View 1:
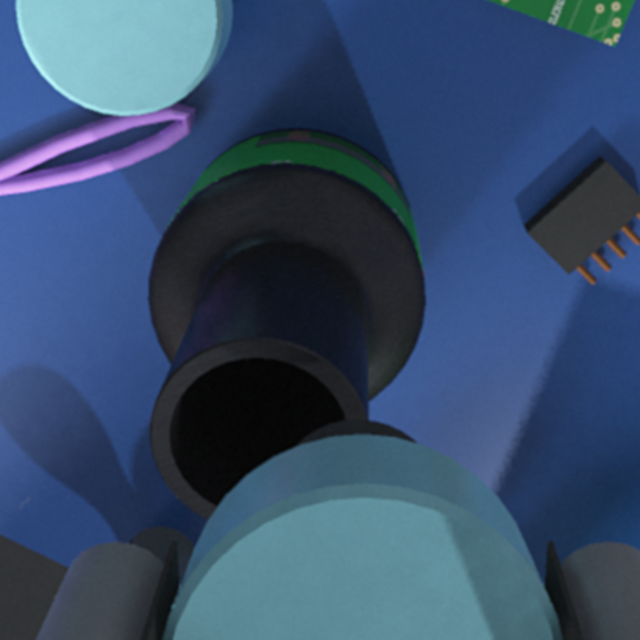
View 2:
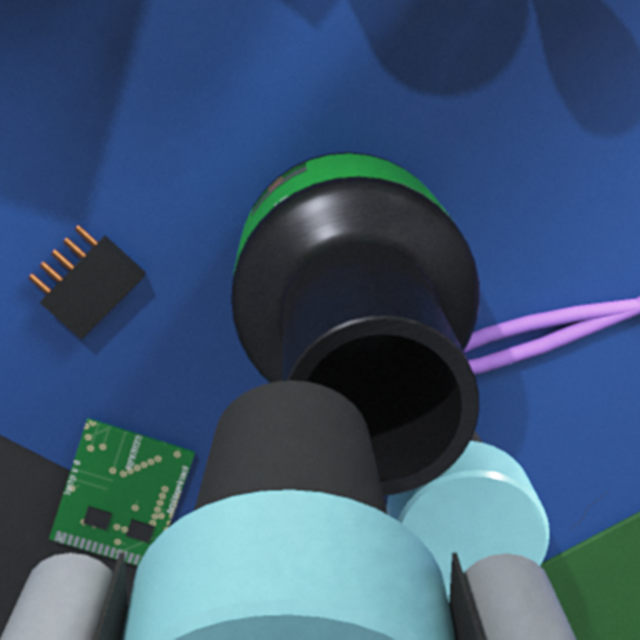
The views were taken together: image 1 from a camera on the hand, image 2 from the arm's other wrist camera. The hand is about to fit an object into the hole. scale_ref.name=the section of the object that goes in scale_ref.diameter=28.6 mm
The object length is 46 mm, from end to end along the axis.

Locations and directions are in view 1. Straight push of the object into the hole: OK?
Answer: No. Swing the object's back end 13° away from the viewer, pivoting on its leading end. Shift the object 16 mm to the left. Then slide it straight in.
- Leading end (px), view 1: [358, 503]
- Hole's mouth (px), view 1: [259, 439]
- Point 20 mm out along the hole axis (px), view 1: [244, 515]
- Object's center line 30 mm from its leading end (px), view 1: [361, 606]
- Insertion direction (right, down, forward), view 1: [0.00, -0.27, 0.96]
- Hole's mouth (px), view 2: [380, 409]
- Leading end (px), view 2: [291, 442]
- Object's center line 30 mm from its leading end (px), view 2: [289, 603]
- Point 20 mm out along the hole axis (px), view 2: [394, 469]
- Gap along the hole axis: 15 mm
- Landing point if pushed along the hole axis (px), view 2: [291, 401]
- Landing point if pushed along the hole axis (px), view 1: [358, 448]

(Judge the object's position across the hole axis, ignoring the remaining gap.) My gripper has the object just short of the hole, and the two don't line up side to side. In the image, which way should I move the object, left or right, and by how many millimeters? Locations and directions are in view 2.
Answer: Right, 16 mm

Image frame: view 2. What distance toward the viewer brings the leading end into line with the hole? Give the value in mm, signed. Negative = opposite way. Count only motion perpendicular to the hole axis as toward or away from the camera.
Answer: -4

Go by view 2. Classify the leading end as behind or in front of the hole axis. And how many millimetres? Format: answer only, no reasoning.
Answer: In front, 4 mm
